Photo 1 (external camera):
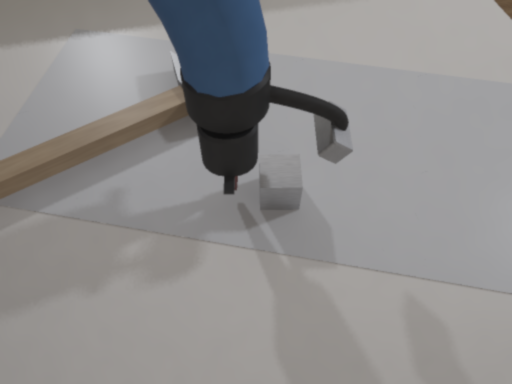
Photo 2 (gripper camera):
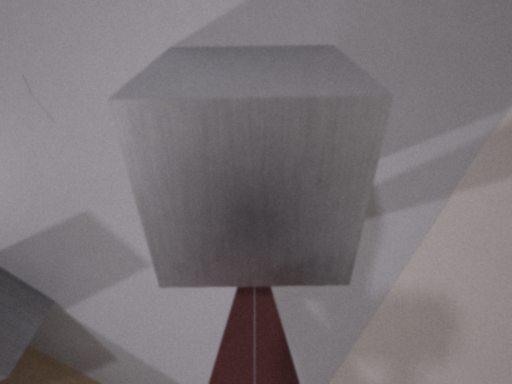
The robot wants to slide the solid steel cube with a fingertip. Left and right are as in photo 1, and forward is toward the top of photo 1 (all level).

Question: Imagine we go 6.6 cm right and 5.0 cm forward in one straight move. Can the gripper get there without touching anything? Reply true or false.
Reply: false
